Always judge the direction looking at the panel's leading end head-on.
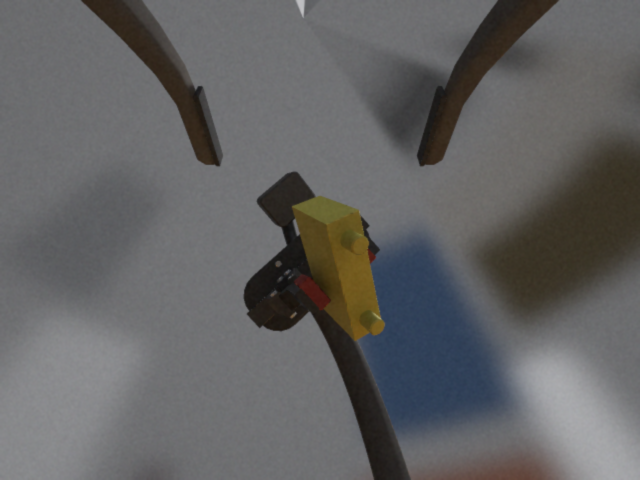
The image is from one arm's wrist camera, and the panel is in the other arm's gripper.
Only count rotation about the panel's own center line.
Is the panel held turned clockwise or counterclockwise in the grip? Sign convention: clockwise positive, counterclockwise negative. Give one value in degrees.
20.3
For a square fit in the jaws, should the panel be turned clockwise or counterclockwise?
Counterclockwise
